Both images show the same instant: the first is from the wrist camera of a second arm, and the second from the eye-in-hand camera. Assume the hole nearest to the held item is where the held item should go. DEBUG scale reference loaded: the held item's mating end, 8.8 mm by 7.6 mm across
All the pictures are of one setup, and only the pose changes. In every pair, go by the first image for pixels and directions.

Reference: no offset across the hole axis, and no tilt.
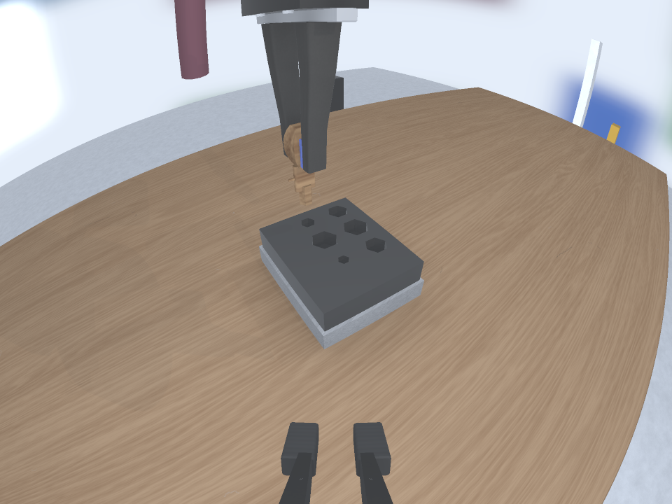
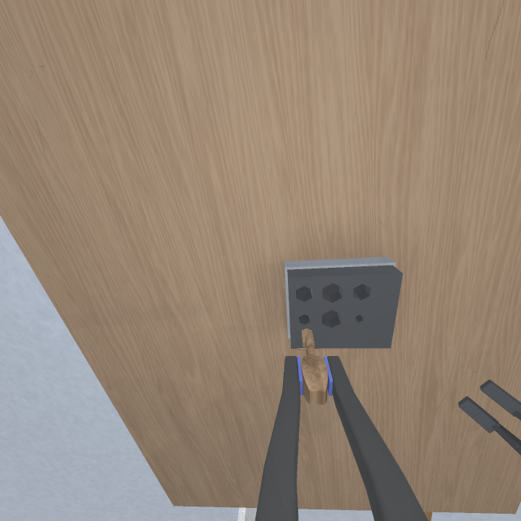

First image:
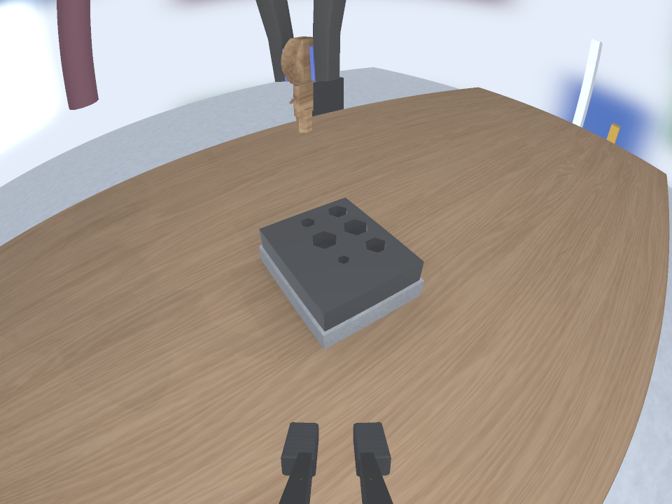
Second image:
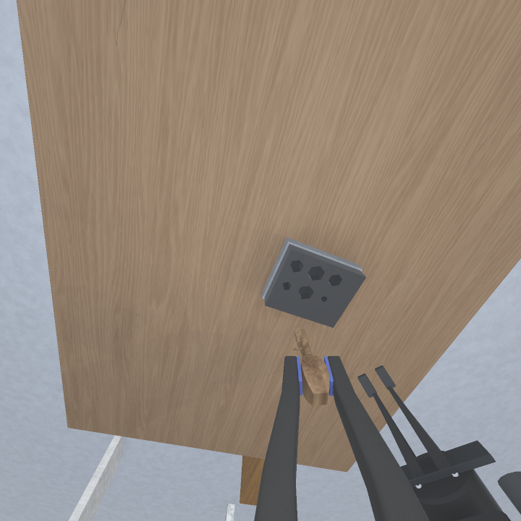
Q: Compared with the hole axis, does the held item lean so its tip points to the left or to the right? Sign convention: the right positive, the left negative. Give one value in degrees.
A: -2
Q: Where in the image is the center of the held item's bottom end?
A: (304, 130)
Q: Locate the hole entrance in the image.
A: (307, 222)
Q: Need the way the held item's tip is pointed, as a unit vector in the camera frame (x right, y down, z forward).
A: [-0.03, 0.71, 0.70]

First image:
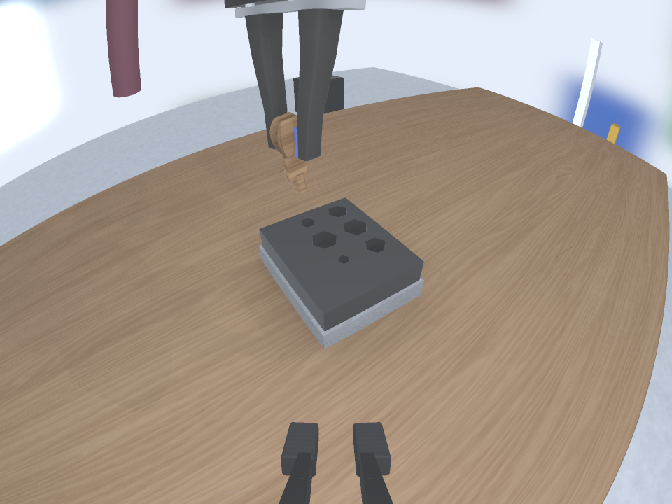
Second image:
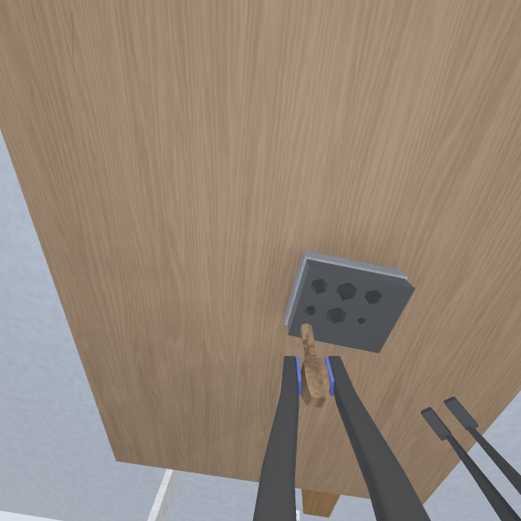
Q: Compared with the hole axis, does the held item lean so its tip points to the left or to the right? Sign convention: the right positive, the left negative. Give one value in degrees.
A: 6
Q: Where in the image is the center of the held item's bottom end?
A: (300, 190)
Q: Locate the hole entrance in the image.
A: (307, 222)
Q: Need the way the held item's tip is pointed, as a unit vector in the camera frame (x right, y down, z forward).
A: [0.10, 0.67, 0.74]

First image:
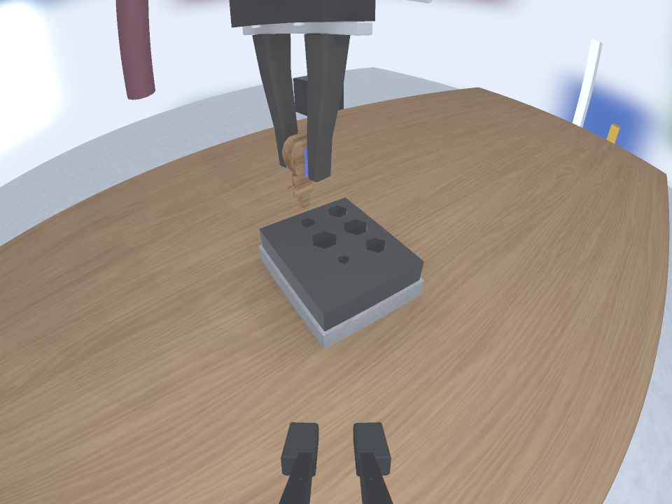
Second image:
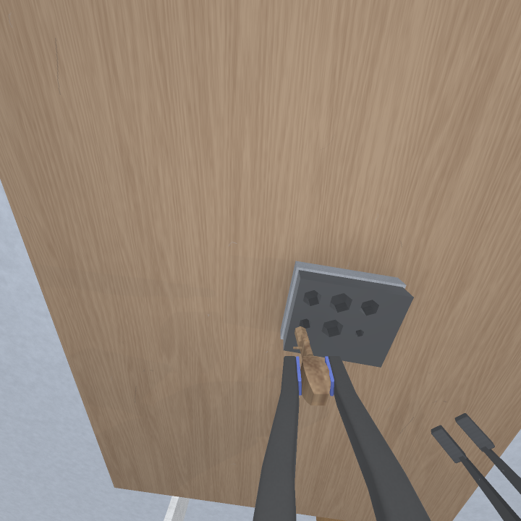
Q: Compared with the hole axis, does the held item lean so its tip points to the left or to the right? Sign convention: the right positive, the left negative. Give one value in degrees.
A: -1
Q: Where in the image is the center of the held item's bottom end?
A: (304, 205)
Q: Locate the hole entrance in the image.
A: (307, 222)
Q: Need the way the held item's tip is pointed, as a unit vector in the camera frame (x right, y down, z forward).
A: [-0.02, 0.64, 0.77]
